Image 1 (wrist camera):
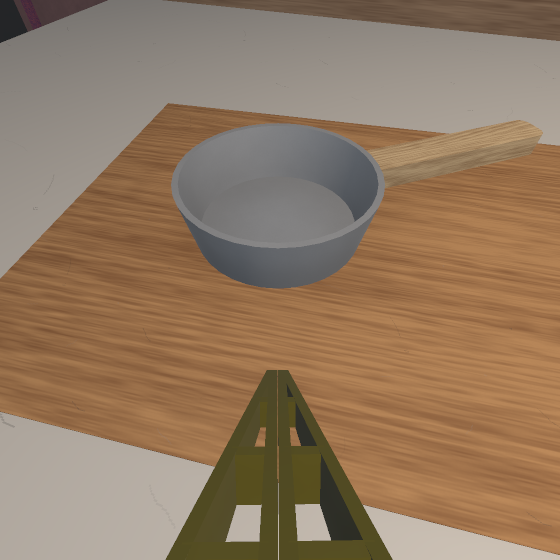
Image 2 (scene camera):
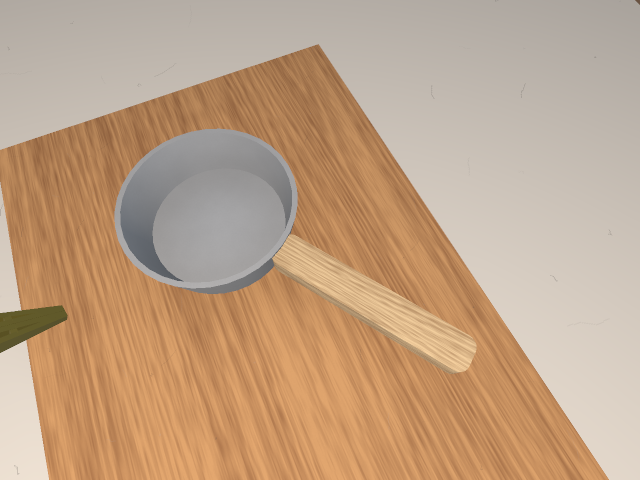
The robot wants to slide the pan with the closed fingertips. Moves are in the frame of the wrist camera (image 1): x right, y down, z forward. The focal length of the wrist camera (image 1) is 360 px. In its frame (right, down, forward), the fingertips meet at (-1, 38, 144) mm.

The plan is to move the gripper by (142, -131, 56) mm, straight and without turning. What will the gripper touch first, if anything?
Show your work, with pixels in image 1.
Path of the gripper's tip: (277, 375) to (532, 113)
Height above the table: 17 mm to 59 mm
Nothing is in the way.
Answer: Nothing
